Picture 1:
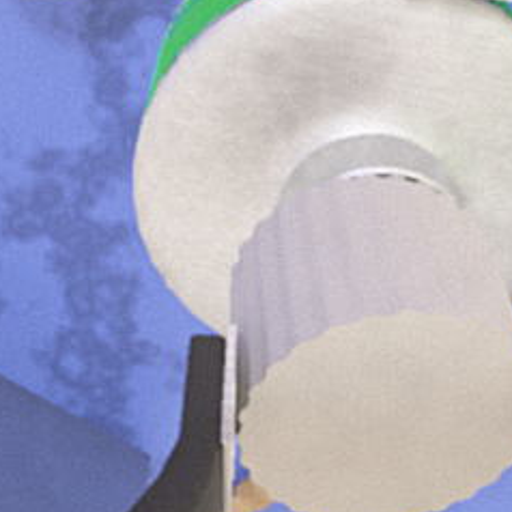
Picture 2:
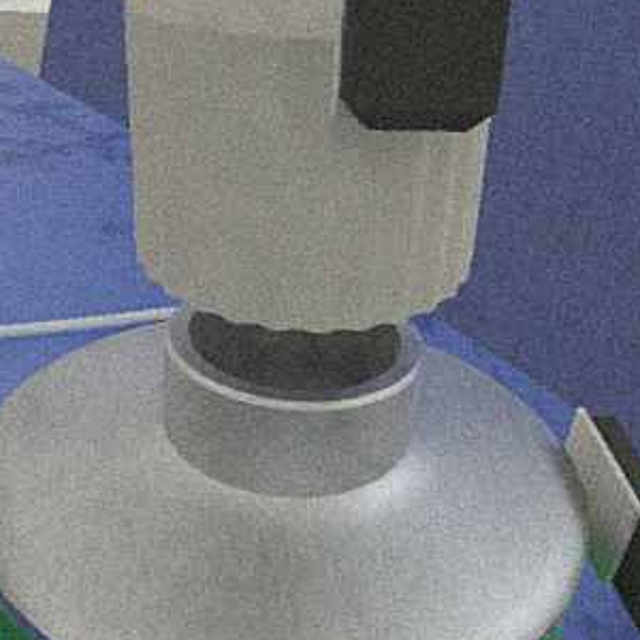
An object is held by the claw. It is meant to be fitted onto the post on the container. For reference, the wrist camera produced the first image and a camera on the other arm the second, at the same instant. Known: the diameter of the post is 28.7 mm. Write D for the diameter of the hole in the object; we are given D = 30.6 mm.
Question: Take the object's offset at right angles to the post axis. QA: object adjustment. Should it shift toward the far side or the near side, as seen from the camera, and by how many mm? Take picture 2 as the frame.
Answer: Near side, 3.4 mm

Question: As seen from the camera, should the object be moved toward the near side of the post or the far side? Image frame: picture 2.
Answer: near

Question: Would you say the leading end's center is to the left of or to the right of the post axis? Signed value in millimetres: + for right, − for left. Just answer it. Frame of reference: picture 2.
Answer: 0.1

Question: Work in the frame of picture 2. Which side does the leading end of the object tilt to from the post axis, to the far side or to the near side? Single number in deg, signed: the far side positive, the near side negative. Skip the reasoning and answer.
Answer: 4

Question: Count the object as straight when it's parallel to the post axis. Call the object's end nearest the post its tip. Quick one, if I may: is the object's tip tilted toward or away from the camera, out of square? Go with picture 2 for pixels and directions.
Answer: Away

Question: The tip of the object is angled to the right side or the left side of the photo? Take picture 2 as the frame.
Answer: It is angled to the right side.
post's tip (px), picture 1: x=375, y=255
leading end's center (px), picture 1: x=360, y=286
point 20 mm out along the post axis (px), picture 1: x=392, y=341
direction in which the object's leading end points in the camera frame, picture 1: [-0.02, -0.56, 0.83]
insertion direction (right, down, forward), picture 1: [0.03, -0.52, 0.86]
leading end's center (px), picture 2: x=303, y=242
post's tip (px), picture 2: x=295, y=332
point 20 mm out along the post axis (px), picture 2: x=309, y=156
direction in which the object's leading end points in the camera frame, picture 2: [0.04, 0.86, 0.52]
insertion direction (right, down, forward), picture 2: [0.00, 0.89, 0.46]
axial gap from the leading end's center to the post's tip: 9.3 mm
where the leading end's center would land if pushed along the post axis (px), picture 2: x=297, y=318
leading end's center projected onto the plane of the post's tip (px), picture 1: x=354, y=249

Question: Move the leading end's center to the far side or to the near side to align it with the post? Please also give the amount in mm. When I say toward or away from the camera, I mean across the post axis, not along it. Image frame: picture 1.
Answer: 1.8 mm to the far side

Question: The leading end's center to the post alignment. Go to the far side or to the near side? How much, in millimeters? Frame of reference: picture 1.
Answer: 1.8 mm to the far side

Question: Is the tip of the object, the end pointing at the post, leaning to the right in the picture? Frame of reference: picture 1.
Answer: No
